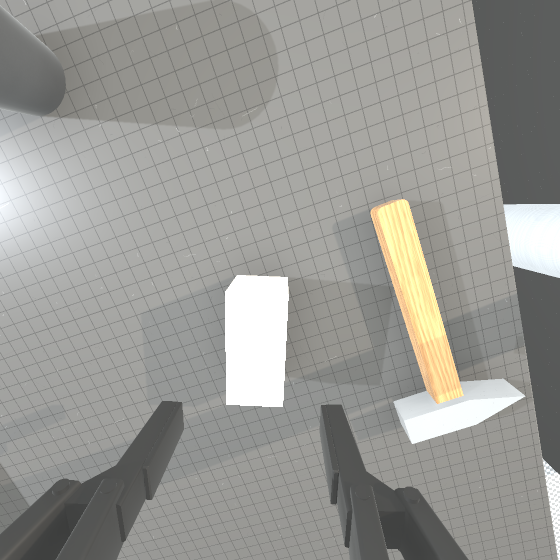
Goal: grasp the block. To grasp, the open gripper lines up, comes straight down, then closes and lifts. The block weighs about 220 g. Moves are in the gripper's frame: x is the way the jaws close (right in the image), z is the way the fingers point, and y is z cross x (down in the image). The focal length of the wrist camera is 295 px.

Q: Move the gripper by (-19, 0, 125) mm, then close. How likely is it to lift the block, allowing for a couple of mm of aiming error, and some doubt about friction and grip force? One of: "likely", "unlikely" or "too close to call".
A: unlikely

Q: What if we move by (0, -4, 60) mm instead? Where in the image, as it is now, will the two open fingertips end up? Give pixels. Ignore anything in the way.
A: (213, 348) and (309, 349)

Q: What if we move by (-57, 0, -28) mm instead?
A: (9, 462) and (177, 466)
